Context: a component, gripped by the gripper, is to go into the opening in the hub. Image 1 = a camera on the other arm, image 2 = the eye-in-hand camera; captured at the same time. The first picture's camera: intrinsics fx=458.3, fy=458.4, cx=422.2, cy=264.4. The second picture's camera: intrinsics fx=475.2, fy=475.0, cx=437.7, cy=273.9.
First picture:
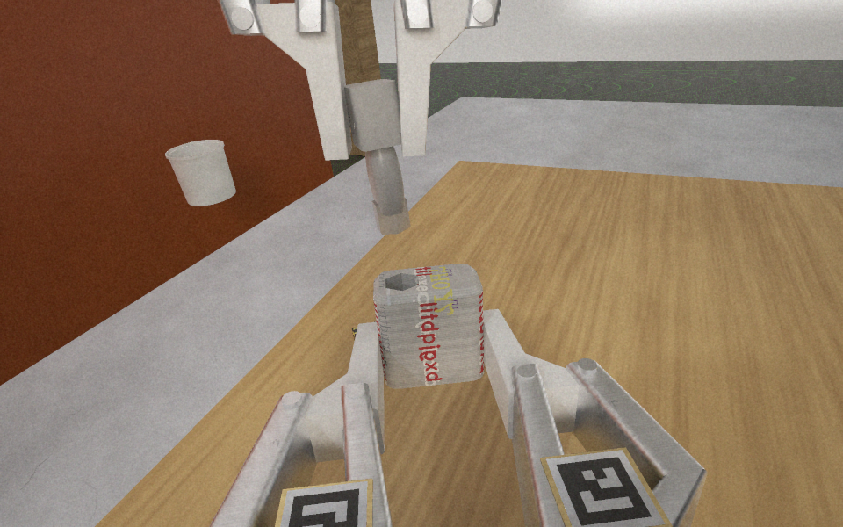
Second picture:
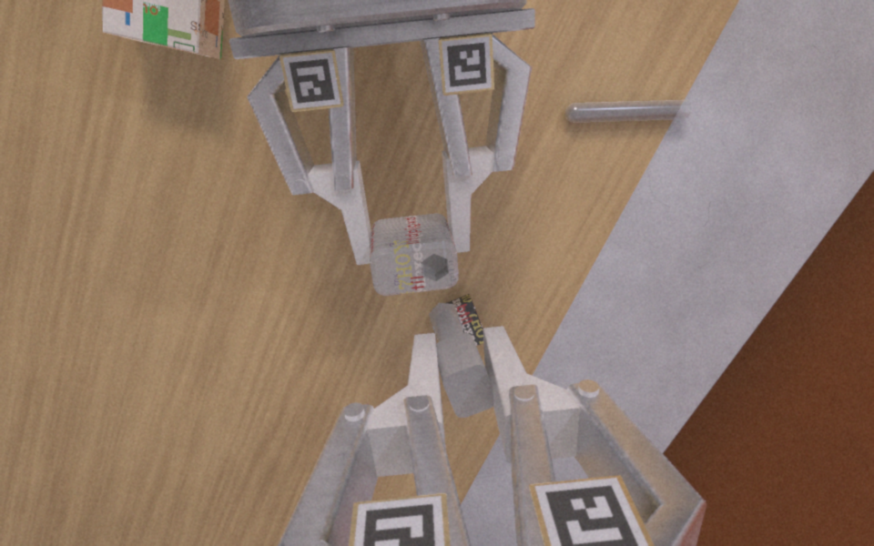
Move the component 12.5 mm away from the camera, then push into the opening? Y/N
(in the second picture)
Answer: No. That move goes the wrong way. Tilt the component's back end 4 degrees left, pivoting on its tip. Turn it 14 degrees clockwise, as seen from its back end. Move the component 12.5 mm toward the camera. Then push it straight in.
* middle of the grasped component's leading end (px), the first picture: [394, 228]
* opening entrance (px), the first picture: [401, 281]
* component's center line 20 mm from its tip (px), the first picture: [382, 163]
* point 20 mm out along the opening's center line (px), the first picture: [395, 216]
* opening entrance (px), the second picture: [434, 267]
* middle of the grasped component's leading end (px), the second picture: [443, 314]
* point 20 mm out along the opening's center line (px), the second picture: [440, 294]
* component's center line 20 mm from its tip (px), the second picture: [454, 347]
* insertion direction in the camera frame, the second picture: [-0.10, -0.44, 0.89]
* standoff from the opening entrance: 11.9 mm
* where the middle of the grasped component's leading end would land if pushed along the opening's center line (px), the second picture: [440, 297]
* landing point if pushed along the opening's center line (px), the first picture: [397, 263]

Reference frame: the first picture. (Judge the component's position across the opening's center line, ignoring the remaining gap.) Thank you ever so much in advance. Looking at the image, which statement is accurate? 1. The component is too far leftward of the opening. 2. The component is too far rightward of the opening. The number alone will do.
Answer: 1

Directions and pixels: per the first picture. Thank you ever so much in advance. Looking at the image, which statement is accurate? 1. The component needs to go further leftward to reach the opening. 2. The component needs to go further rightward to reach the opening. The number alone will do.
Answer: 2
